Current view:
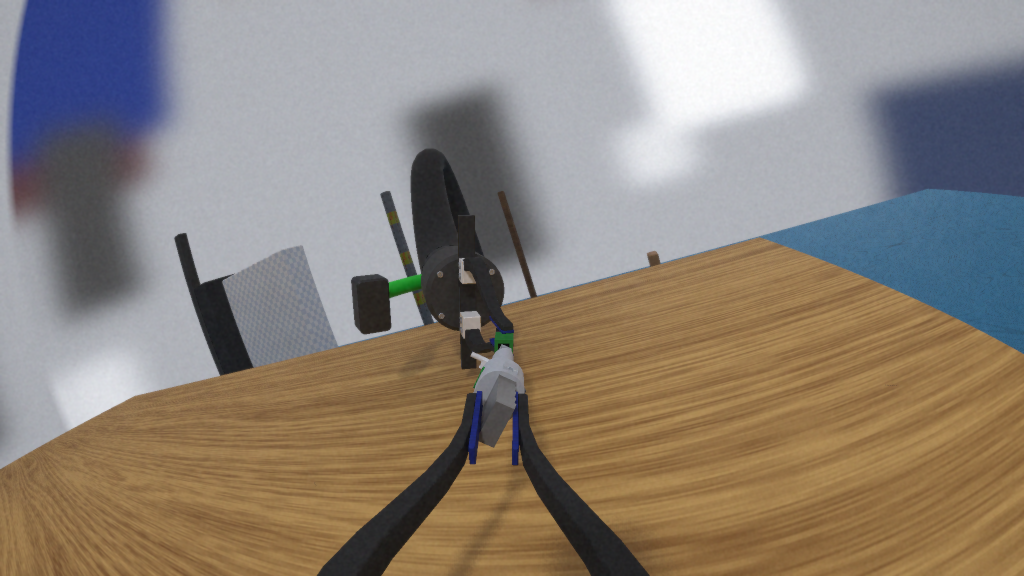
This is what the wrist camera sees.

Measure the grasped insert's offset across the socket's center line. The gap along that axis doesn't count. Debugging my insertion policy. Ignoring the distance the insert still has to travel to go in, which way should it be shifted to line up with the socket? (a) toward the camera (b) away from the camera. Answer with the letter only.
b

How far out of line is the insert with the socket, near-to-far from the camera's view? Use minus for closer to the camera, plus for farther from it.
-4 mm

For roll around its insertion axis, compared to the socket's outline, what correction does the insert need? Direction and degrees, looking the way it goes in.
Counterclockwise 25°

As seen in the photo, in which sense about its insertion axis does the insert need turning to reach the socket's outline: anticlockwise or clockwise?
anticlockwise

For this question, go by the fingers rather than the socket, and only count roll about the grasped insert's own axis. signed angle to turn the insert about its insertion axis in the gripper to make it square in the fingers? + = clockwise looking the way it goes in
-25°

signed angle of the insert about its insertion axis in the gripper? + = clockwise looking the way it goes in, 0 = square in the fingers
+25°

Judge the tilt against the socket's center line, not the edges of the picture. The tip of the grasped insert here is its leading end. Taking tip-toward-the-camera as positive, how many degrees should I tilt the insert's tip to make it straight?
6 degrees
